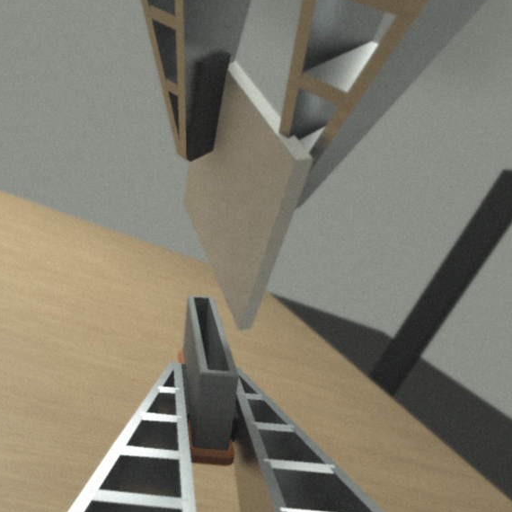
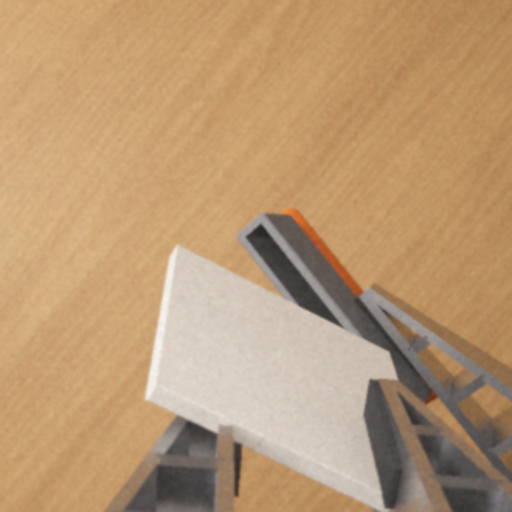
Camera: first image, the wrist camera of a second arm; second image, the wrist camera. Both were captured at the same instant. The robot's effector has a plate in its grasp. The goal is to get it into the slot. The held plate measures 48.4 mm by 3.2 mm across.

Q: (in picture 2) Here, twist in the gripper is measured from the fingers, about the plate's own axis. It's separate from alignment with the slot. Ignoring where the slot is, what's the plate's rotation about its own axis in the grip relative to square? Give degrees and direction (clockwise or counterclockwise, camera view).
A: 26° clockwise

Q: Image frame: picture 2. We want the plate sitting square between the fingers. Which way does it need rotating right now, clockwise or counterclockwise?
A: It needs rotating counterclockwise, by 26°.

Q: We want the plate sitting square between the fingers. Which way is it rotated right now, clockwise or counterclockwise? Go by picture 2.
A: Right now it's rotated clockwise, by 26°.

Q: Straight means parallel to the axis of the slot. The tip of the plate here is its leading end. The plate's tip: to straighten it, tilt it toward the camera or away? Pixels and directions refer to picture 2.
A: Toward, by 12°.

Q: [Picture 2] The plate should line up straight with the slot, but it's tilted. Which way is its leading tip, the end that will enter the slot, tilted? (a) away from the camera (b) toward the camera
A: a

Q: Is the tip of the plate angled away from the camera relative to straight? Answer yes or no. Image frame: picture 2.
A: yes

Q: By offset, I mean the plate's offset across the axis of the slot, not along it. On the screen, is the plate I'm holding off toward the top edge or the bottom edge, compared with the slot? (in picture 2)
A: top

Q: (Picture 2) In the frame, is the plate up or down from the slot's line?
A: It's up from the line in the frame.

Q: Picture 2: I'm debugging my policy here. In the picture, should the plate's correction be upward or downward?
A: Downward

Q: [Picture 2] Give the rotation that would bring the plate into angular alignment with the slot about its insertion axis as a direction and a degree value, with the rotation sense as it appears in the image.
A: clockwise 16 deg

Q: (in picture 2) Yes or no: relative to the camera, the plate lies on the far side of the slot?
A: Yes

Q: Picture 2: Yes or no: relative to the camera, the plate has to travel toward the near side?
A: Yes

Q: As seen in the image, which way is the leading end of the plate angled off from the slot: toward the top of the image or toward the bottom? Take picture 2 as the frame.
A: top

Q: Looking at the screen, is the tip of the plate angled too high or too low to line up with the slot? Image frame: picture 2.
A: Too high

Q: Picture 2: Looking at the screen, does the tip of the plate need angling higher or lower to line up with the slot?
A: Lower
